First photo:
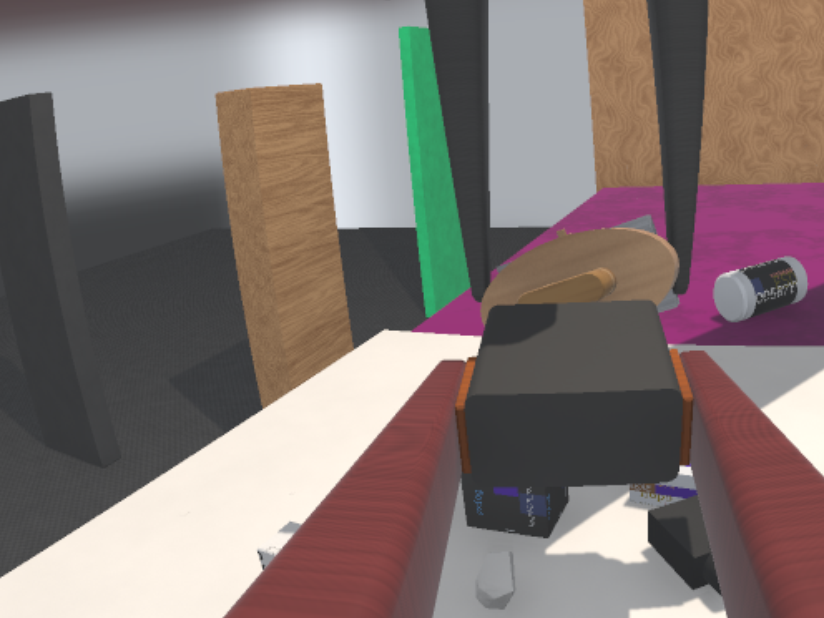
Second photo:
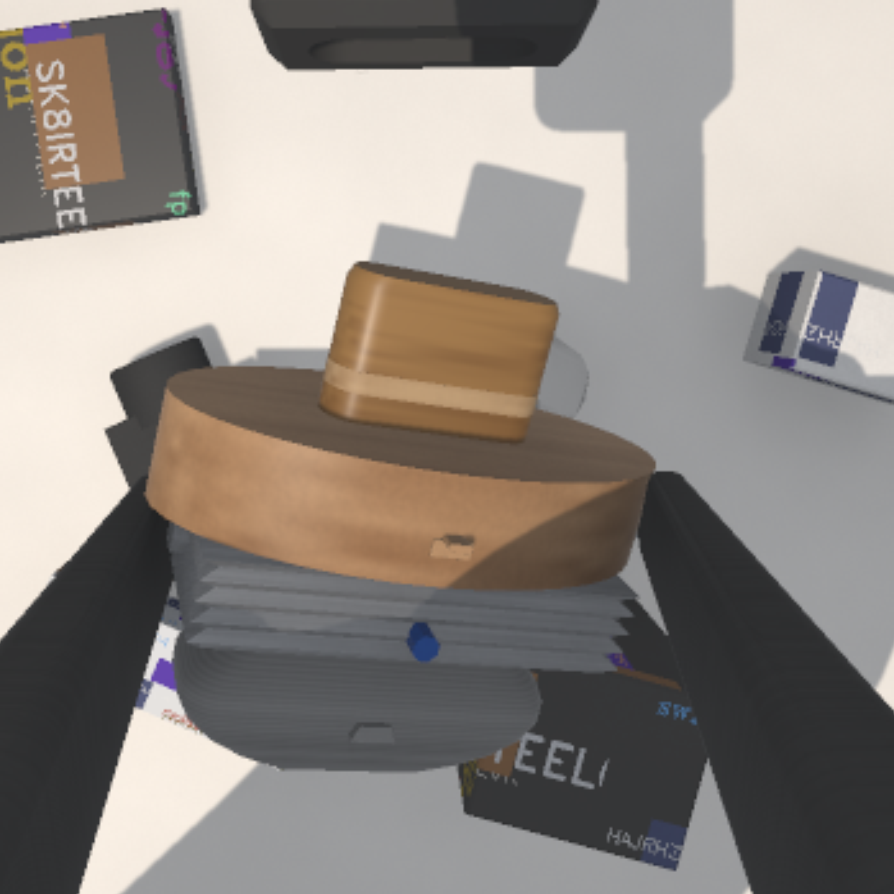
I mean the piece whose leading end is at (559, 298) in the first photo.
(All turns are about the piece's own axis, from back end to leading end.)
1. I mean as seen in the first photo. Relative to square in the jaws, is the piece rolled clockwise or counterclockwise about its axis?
counterclockwise

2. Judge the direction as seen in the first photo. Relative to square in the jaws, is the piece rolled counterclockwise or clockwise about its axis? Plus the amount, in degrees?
counterclockwise, 17°
